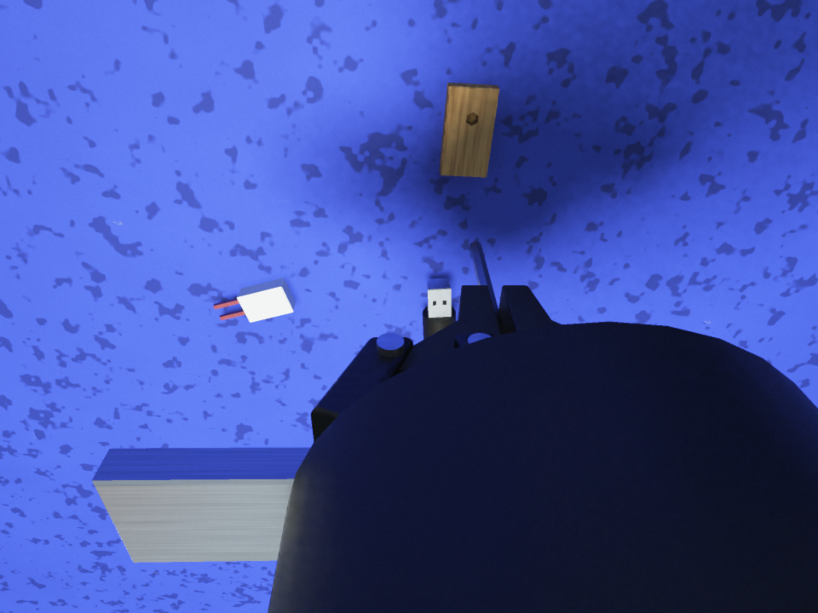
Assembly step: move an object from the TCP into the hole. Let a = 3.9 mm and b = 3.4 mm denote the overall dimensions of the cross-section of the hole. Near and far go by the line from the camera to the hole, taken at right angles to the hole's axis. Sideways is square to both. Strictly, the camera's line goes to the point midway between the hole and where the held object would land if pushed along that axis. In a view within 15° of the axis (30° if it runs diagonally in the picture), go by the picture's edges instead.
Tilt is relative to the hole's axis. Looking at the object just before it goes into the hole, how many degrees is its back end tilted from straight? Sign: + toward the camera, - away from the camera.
+2°

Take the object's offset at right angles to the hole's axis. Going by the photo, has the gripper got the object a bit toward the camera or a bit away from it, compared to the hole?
A bit away from the camera, 21.6 mm.

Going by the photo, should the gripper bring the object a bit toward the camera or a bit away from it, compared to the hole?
A bit toward the camera, 21.6 mm.

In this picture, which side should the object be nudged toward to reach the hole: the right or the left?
It should be nudged toward the right.

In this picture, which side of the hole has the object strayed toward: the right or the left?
It has strayed toward the left.
